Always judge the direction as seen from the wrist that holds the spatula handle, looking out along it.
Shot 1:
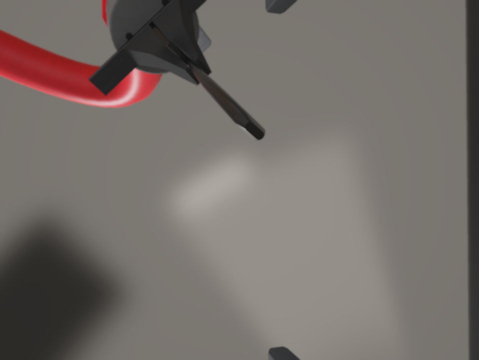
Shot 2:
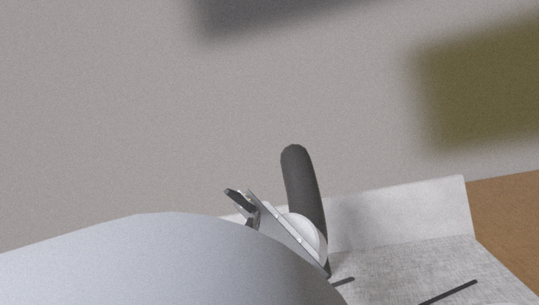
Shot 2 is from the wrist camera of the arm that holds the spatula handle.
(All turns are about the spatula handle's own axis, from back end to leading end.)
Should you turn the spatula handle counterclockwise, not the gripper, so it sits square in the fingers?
Yes
